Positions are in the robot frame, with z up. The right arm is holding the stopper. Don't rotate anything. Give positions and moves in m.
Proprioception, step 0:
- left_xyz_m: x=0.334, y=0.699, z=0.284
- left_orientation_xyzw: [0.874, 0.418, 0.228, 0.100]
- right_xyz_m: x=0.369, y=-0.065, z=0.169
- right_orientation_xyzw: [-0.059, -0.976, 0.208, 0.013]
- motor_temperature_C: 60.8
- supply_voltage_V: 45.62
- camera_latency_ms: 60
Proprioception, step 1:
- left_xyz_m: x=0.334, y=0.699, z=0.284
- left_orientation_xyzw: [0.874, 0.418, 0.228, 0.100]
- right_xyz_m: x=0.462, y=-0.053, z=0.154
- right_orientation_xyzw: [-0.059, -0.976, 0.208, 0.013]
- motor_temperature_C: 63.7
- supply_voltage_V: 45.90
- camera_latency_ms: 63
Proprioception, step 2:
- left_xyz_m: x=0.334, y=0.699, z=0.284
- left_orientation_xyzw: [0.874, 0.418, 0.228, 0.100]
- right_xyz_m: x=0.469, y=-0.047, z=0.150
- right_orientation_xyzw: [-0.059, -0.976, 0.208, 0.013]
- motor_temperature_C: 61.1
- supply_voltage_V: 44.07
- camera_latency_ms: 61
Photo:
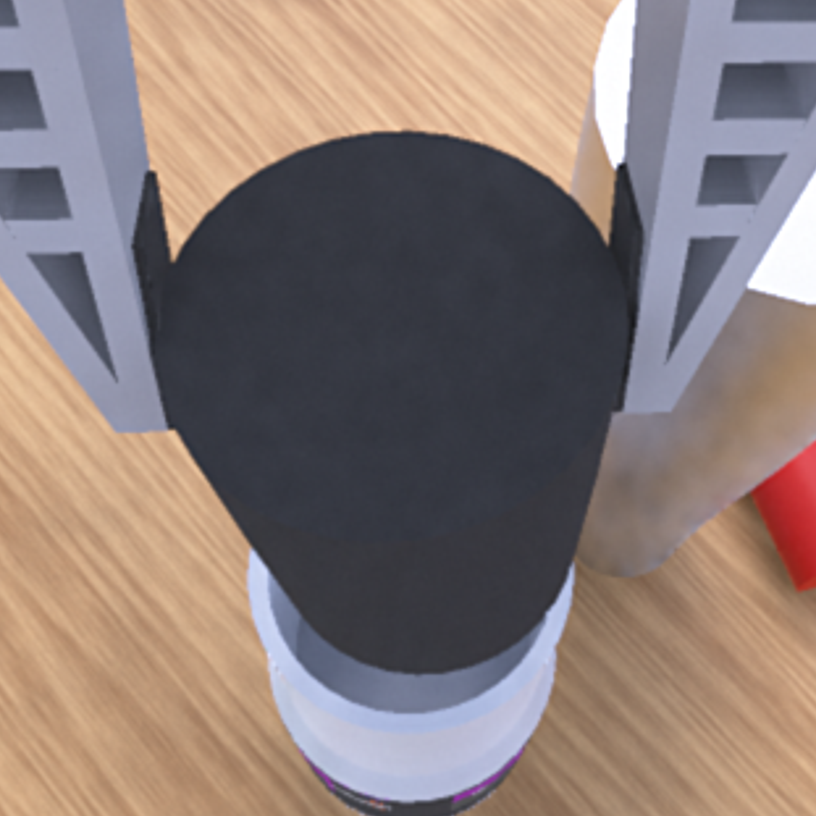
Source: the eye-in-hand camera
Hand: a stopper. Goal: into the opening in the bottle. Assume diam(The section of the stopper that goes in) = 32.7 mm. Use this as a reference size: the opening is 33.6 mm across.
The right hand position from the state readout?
x=0.469, y=-0.047, z=0.150
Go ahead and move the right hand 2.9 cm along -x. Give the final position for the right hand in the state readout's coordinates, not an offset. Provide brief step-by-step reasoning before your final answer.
Now at x=0.469, y=-0.047, z=0.150
Move by x=-0.029, y=0.000, z=0.000
x: 0.469 - 0.029 = 0.440
y: -0.047 + 0.000 = -0.047
z: 0.150 + 0.000 = 0.150
=> x=0.440, y=-0.047, z=0.150
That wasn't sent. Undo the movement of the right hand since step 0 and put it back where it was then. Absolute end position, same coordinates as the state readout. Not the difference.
x=0.369, y=-0.065, z=0.169
